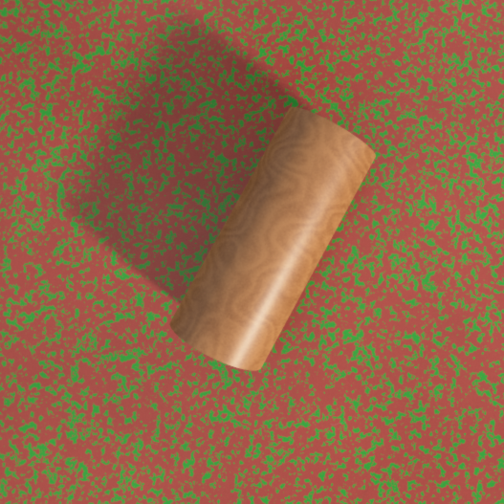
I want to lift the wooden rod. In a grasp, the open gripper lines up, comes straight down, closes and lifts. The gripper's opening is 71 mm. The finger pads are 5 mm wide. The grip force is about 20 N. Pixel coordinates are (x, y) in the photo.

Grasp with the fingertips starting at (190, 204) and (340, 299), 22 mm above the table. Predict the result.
It's held firmly, and lifts cleanly.
